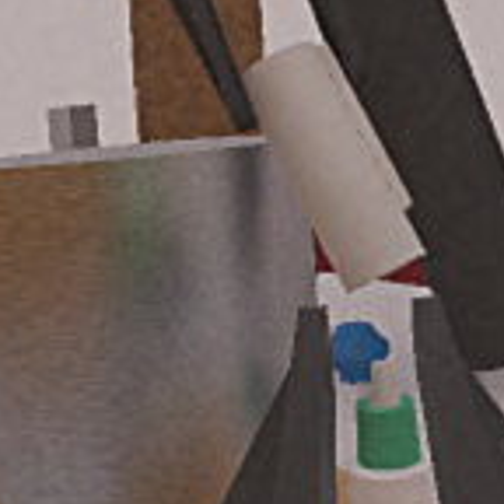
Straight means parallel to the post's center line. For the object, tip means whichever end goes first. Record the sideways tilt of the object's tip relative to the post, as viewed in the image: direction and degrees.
Right, 24°
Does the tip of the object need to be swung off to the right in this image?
No.
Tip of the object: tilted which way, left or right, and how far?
24° to the right
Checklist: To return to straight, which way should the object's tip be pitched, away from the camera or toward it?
The tip should be pitched 12° away from the camera.
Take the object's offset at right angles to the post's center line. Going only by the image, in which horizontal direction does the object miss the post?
Rightward
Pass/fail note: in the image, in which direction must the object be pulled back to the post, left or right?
Left
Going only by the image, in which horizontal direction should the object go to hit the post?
Leftward
